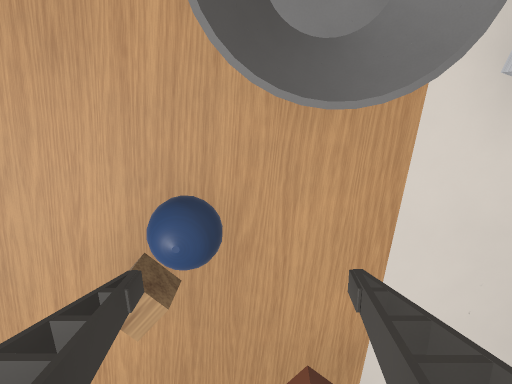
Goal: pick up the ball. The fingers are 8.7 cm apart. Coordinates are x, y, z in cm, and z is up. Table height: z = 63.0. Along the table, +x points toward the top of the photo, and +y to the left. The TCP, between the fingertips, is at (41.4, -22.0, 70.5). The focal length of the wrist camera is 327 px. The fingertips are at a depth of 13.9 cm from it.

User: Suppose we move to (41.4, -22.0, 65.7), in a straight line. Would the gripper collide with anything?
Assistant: Yes.

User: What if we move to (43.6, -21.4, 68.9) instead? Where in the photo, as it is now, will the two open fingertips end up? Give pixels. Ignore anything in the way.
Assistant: (137, 219) and (329, 217)

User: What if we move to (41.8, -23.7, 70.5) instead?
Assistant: (182, 273) and (390, 272)

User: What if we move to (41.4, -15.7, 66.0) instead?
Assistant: (61, 235) and (214, 234)

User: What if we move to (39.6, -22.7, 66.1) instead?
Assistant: (186, 267) and (339, 266)

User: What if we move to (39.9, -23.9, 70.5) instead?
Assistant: (189, 312) and (389, 312)

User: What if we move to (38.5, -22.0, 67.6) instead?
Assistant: (167, 299) and (330, 298)

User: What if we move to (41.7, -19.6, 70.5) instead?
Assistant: (85, 273) and (289, 272)

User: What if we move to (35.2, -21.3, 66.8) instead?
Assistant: (164, 338) and (312, 338)
